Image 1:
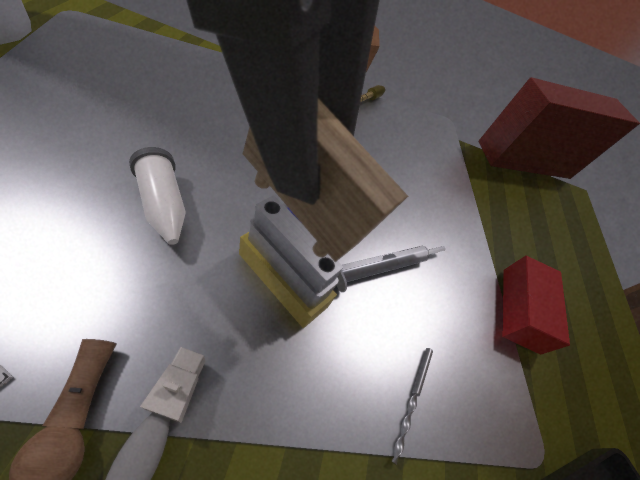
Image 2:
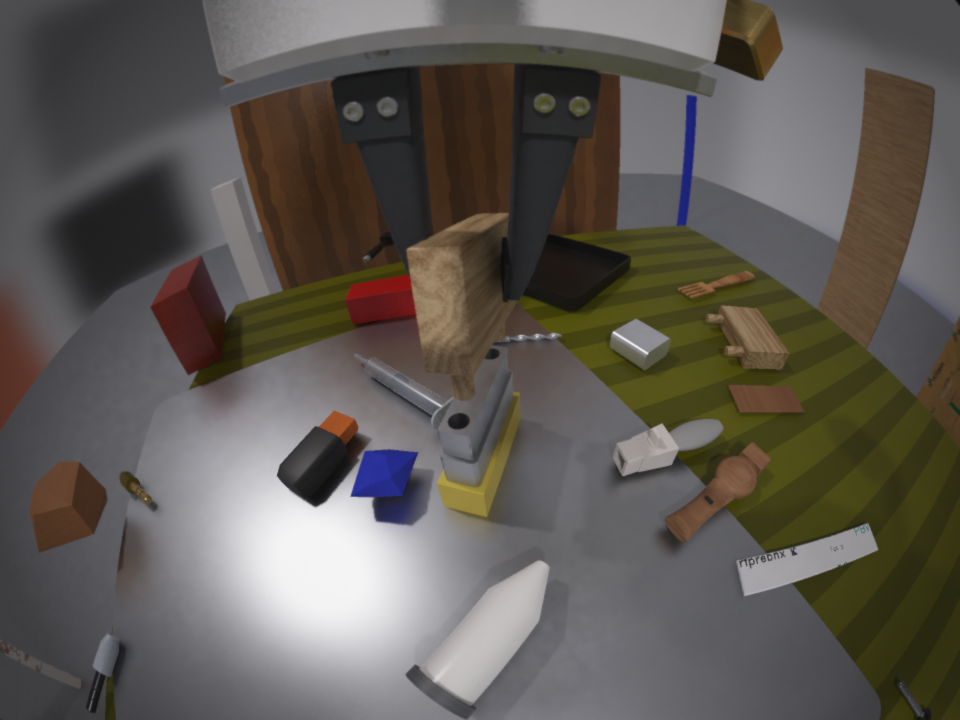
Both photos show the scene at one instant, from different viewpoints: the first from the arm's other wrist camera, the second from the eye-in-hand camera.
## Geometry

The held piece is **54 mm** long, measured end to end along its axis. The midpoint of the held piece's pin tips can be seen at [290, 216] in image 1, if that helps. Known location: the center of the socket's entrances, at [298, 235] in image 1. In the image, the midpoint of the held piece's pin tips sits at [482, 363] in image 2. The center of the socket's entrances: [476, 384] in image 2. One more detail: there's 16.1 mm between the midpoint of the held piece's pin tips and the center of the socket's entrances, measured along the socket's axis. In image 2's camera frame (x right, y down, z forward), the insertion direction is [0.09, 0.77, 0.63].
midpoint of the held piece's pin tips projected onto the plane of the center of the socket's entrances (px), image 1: [285, 234]
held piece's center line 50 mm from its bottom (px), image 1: [331, 145]
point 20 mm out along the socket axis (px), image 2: [471, 347]
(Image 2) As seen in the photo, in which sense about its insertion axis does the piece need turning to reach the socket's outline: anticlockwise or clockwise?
clockwise
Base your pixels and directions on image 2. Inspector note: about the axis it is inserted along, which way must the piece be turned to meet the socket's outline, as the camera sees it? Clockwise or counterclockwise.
clockwise
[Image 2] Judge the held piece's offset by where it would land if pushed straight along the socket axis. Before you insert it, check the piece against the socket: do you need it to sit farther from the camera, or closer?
Farther
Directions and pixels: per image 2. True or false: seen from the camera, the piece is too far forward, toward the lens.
True
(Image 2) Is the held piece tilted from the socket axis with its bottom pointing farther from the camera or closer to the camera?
closer
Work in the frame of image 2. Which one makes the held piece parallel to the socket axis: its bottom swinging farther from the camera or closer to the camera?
farther
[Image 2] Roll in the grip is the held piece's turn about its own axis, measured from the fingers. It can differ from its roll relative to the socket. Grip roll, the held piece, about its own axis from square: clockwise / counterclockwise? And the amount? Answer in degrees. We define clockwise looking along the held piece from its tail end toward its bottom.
clockwise, 18 degrees
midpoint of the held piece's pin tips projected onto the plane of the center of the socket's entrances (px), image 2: [485, 393]
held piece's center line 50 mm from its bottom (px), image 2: [471, 236]
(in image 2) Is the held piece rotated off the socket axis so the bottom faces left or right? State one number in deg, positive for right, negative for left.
-1
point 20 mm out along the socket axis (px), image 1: [306, 212]
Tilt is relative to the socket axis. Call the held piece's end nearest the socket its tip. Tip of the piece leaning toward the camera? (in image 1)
No
